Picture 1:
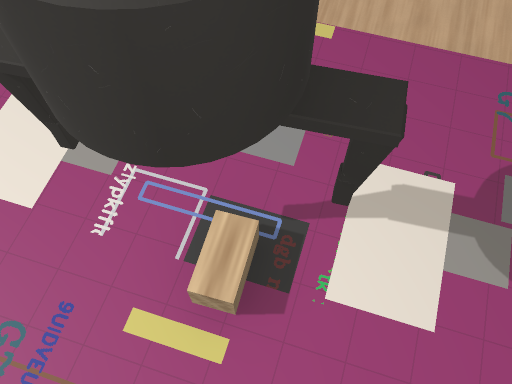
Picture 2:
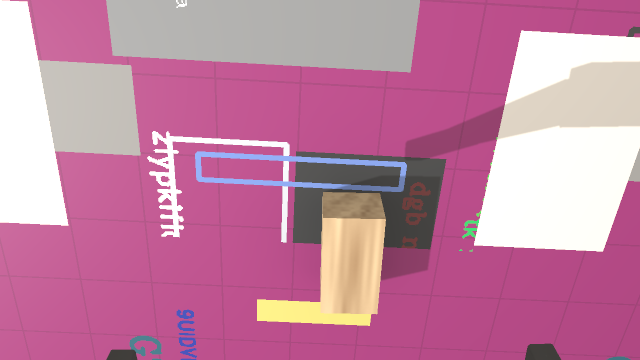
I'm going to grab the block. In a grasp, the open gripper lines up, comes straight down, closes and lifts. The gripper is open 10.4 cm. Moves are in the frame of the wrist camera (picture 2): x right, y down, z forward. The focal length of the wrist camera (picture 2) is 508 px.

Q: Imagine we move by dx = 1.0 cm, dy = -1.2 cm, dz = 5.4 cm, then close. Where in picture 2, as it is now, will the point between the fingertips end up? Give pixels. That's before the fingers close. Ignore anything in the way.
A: [353, 273]

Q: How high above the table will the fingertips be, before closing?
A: 2.4 cm

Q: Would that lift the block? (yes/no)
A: no
